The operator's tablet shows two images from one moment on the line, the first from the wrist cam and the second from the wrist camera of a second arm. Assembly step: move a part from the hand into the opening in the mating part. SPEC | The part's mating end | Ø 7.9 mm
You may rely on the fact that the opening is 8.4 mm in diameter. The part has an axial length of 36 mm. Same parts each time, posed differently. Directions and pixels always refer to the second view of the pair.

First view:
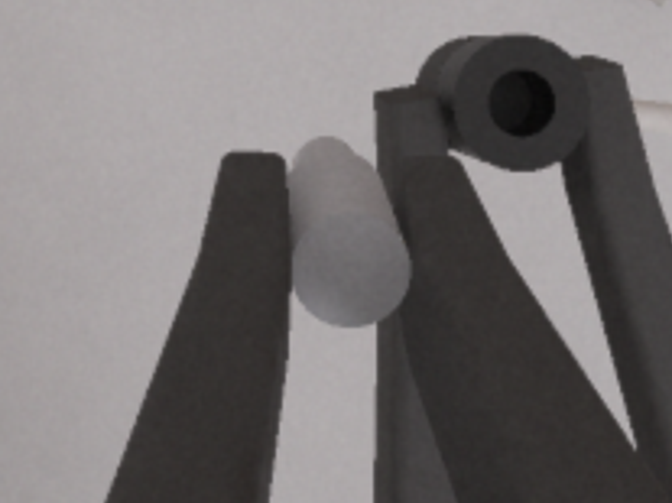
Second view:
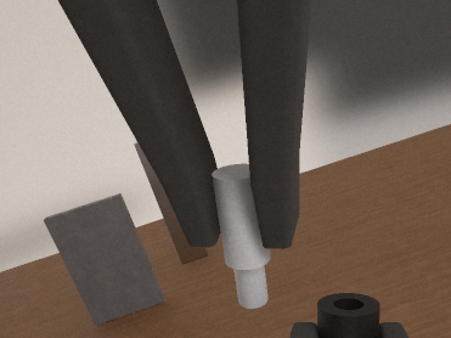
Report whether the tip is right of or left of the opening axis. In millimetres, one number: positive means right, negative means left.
-25.6

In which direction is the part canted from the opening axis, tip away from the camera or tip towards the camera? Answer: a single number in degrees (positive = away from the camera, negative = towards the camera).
11

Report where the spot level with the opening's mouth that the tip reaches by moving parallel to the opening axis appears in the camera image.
(253, 309)

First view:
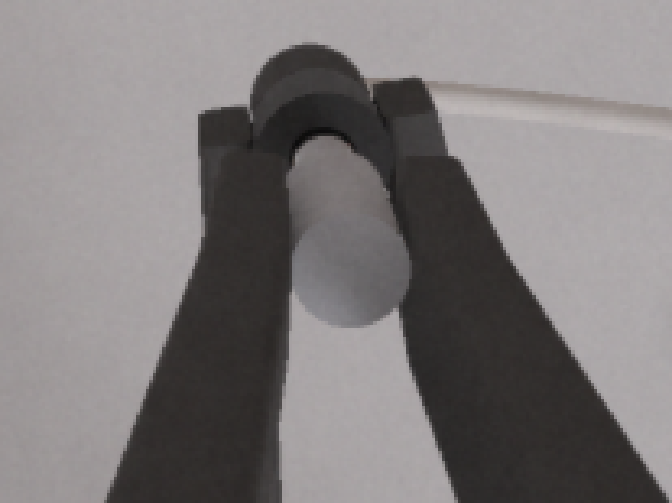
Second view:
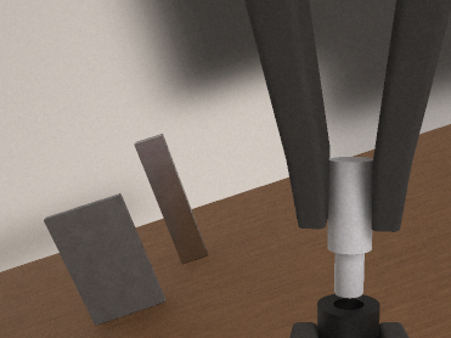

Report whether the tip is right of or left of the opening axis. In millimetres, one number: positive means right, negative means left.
0.0

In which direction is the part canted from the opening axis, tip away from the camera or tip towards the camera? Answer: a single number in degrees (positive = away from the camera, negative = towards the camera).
0

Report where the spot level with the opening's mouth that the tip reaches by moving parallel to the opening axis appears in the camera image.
(348, 304)

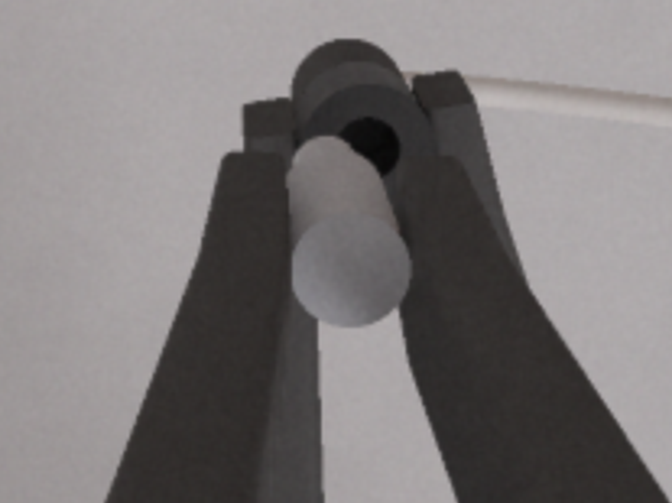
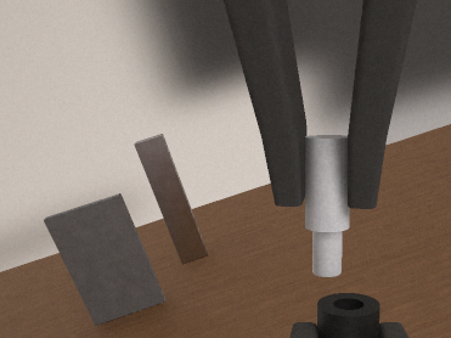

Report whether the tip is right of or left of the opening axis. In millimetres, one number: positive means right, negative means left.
-6.0

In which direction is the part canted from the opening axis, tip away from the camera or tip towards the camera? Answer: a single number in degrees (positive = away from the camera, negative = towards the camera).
0

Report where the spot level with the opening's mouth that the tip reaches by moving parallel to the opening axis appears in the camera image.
(326, 302)
